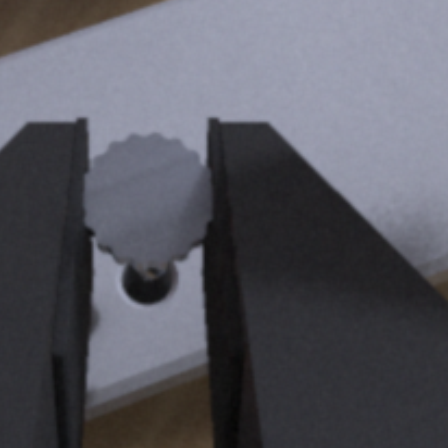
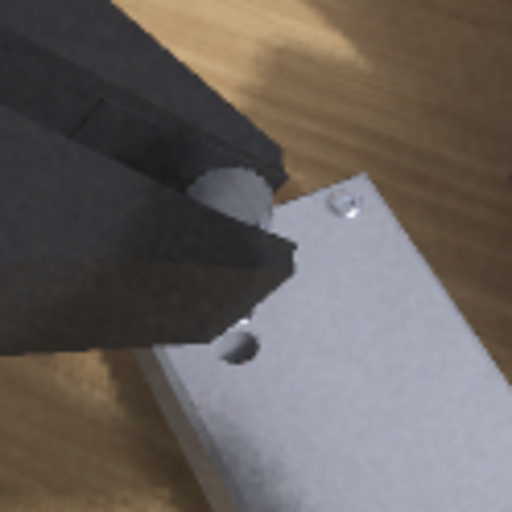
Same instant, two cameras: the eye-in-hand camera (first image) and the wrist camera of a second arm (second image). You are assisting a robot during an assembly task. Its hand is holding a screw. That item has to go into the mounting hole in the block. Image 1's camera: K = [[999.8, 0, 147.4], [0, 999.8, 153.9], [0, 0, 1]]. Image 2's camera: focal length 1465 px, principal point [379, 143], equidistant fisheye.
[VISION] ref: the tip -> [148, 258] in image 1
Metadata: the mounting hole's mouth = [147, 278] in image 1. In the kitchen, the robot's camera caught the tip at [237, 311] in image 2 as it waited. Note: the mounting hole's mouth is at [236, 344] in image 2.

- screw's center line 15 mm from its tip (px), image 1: [148, 218]
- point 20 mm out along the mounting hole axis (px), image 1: [146, 232]
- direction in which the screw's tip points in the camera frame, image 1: [0.00, 0.30, 0.95]
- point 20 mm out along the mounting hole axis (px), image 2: [228, 247]
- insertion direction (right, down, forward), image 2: [-0.03, 0.66, 0.75]
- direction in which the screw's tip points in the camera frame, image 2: [-0.03, 0.66, 0.75]
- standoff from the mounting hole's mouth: 7.2 mm
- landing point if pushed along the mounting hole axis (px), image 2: [240, 344]
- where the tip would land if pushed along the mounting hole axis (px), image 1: [148, 273]
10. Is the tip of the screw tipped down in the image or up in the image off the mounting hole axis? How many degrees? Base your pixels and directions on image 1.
0 deg
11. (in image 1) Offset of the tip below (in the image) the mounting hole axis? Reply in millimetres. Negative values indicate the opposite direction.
-0.5
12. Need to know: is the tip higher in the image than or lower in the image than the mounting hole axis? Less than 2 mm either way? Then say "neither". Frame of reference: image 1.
neither
